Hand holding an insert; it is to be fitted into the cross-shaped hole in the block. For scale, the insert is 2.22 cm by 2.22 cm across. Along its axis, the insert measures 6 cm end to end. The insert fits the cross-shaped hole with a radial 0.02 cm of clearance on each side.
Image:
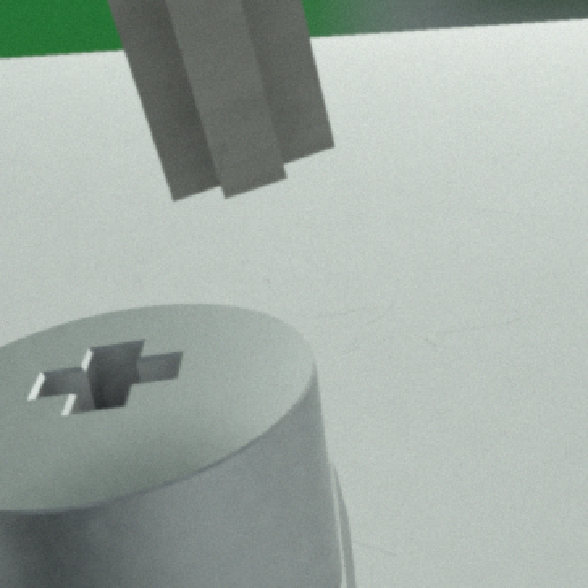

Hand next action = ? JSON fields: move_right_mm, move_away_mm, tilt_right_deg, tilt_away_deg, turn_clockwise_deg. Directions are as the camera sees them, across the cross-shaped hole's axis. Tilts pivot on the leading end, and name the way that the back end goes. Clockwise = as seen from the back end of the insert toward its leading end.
{"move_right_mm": -26.7, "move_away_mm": 3.0, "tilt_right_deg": 7, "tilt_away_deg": 0, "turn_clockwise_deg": 4}
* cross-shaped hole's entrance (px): (105, 375)
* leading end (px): (250, 167)
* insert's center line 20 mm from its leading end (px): (208, 16)
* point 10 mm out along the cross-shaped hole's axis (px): (91, 316)
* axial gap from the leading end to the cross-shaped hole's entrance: 27.1 mm
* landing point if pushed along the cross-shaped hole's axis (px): (277, 346)
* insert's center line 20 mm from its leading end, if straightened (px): (227, 10)
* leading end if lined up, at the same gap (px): (63, 206)
